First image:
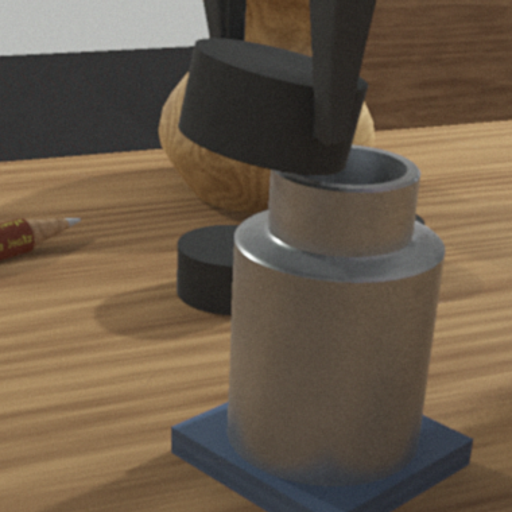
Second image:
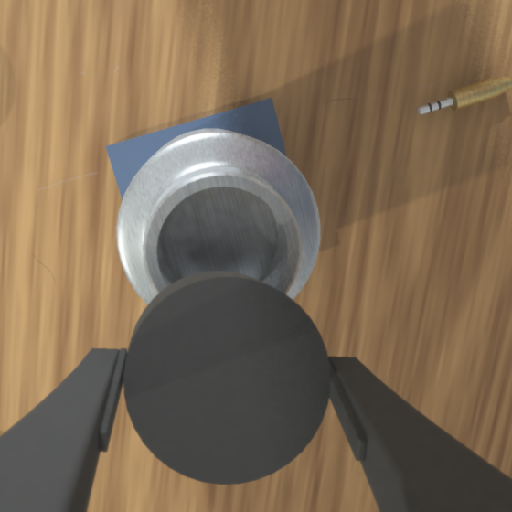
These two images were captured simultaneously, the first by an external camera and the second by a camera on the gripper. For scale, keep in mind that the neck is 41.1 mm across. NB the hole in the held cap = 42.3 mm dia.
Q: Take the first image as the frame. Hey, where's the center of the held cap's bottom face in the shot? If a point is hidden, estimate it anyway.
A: [262, 145]
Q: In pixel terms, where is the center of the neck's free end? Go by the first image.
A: [345, 165]
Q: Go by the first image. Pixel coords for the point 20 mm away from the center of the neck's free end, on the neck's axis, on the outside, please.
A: [352, 91]
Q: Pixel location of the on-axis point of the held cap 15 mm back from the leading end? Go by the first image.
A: [276, 88]
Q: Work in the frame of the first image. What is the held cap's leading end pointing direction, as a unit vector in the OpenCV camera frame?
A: [-0.22, 0.87, 0.45]
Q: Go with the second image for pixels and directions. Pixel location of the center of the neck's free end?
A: [222, 251]
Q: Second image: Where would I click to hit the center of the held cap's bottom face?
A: [218, 360]
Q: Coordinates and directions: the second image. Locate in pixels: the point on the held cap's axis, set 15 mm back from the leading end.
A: [224, 373]
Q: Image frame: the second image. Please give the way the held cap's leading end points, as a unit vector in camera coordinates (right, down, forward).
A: [-0.04, -0.01, 1.00]
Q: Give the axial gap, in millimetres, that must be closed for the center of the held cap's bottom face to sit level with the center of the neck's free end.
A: 8.0 mm
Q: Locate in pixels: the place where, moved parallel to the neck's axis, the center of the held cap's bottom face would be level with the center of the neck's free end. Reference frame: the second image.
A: [216, 348]
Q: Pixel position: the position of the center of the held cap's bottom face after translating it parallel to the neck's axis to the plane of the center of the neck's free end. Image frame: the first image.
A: [260, 175]
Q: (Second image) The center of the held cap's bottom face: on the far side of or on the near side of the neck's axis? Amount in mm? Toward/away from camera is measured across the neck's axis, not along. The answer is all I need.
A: 25.7 mm to the far side
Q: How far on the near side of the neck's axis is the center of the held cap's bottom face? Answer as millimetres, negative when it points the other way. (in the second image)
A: -25.7
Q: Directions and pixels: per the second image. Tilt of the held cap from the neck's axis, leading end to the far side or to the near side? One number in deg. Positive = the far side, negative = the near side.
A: 10.1
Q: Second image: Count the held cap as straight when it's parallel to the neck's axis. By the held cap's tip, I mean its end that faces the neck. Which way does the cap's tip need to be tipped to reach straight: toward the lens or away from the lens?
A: Toward the lens, by 10.1°.
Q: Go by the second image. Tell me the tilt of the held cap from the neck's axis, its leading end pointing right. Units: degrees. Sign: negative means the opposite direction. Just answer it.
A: -4.8
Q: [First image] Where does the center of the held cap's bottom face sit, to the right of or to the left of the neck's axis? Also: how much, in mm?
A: 22.7 mm left
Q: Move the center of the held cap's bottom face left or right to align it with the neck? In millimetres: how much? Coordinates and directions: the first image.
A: 22.7 mm right
